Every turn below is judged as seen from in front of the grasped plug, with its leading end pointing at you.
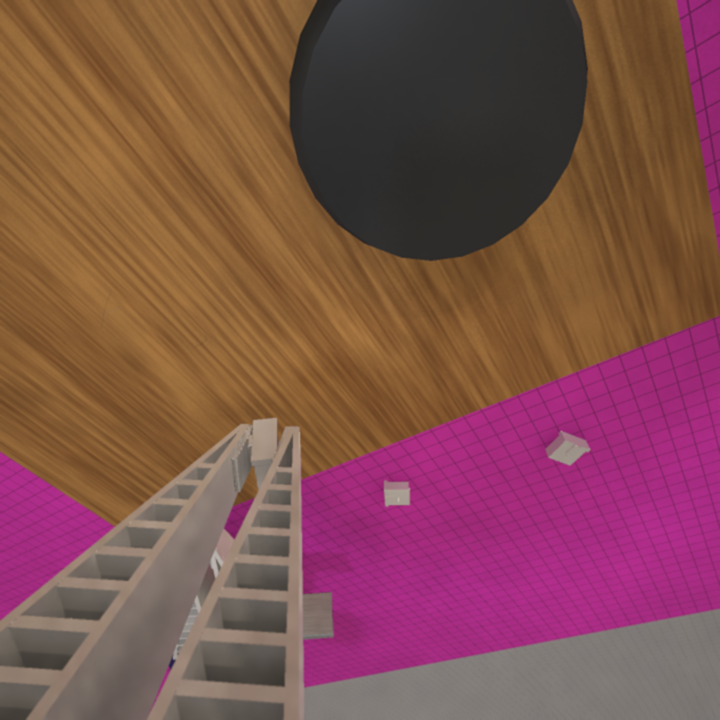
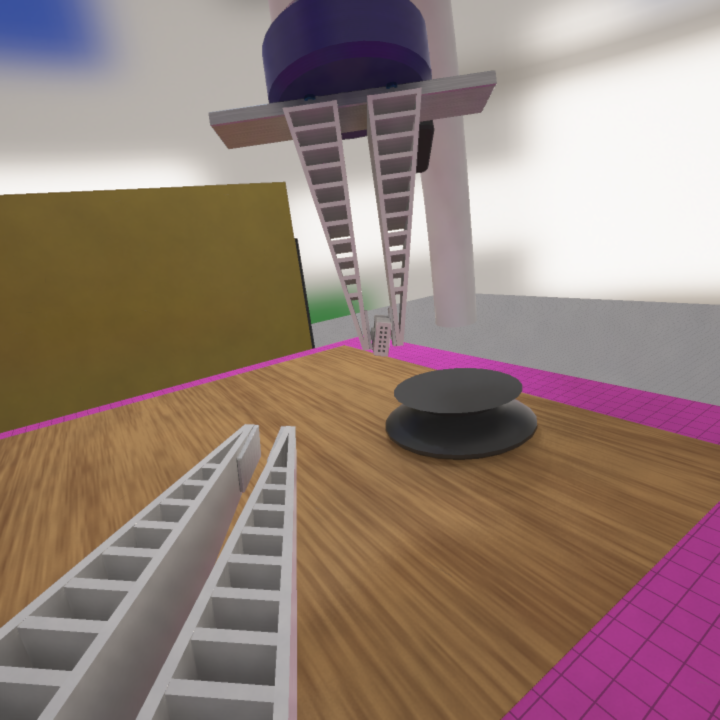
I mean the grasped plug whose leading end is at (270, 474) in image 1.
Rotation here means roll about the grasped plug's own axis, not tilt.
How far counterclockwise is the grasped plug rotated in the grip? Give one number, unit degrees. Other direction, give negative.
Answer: -13
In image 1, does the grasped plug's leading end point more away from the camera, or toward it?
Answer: away
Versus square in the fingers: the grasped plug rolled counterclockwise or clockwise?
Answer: clockwise
